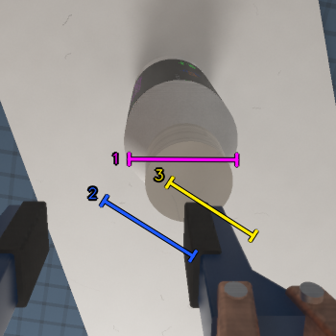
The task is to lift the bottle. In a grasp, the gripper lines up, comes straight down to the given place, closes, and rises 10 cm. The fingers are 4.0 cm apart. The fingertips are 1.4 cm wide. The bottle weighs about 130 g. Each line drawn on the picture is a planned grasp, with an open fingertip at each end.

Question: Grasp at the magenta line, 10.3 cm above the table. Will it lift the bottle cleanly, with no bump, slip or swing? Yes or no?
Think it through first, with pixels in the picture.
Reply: Open fingertips: [129, 159] and [236, 159]
Way in: clear.
The fingers overlap it by 2.2 cm from their tips.
Width at the pads: 2.8 cm
Once gripped, the pads press on it about 15° from head-on.
Weight: about 130 g
Center of mass: [176, 118], 0.1 cm horizontally from the middle of where it's gripped
The pads can hold that.
Answer: Yes
